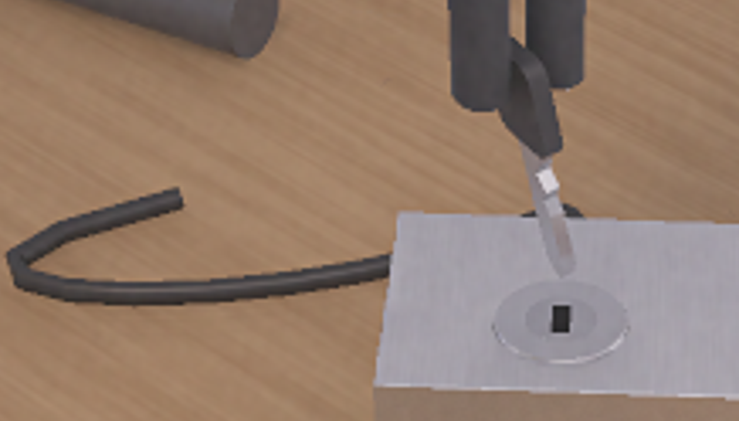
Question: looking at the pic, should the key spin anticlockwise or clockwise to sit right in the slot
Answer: clockwise

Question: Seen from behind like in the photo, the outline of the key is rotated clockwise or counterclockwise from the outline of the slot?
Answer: counterclockwise

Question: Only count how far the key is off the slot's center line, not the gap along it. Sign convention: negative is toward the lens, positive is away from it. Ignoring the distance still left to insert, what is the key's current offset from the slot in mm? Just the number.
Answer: 4

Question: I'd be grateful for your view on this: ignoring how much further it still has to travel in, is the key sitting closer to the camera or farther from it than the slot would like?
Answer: farther

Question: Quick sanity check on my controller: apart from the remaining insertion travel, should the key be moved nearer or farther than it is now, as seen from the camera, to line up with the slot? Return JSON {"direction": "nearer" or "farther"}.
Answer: {"direction": "nearer"}

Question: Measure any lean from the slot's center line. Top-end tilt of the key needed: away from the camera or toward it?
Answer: The top end needs tilting 3° toward the camera.

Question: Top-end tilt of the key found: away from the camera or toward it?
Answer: The top end is tilted 3° away from the camera.

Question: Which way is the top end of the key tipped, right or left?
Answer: It's tipped left.

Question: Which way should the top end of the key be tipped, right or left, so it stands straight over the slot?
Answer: It should be tipped right.
